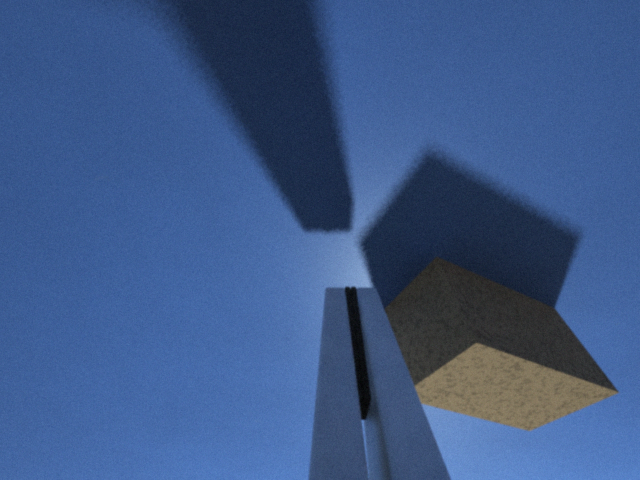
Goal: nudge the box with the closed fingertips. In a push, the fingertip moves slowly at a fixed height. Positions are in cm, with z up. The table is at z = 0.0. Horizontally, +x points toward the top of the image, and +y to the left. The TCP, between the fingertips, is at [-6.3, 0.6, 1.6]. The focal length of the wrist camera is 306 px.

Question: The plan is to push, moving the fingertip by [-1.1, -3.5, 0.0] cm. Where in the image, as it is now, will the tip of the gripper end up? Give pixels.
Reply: [454, 319]

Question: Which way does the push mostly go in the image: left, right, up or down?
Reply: right

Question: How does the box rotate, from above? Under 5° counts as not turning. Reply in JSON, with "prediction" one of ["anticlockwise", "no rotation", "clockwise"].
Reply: {"prediction": "clockwise"}

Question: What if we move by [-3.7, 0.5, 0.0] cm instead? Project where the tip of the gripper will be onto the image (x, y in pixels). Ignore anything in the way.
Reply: [330, 363]

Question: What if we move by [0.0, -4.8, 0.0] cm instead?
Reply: [506, 297]
